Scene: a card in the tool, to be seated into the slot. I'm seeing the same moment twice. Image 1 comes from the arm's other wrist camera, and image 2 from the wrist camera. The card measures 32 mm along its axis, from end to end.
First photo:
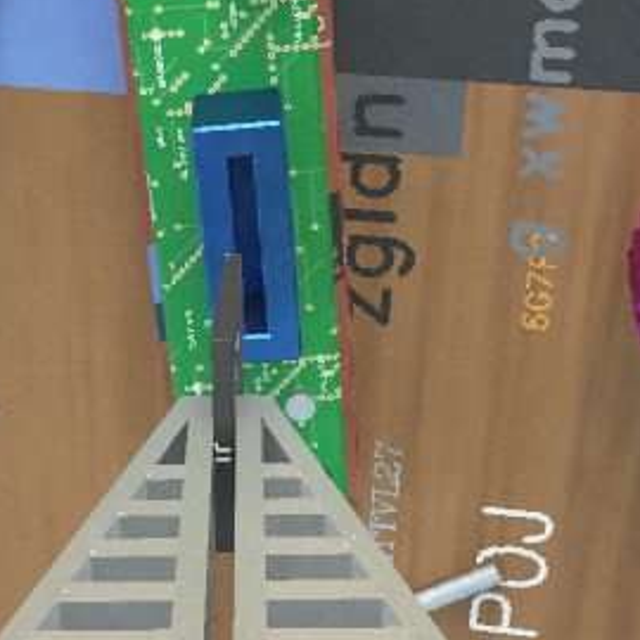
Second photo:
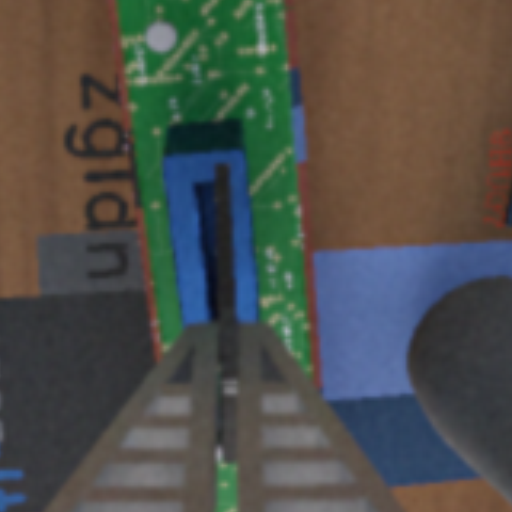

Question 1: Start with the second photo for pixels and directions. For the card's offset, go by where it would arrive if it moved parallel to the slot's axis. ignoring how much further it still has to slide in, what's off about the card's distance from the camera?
it's too close
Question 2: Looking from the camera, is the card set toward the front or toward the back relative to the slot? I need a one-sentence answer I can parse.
It is set toward the front.
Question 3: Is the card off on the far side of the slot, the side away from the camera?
No
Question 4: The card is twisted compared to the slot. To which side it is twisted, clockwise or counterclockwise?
Clockwise
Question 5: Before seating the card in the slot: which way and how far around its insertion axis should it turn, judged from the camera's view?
counterclockwise 4°
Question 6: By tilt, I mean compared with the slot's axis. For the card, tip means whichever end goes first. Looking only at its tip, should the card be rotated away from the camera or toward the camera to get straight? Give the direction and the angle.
Away from the camera, 8°
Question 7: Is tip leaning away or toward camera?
toward
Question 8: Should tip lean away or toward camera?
away
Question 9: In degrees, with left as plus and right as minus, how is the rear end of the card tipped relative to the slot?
-2°
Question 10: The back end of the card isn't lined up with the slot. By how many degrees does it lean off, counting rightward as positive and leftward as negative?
+2°
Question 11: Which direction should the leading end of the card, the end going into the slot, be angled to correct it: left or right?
right
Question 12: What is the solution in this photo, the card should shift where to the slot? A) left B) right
A
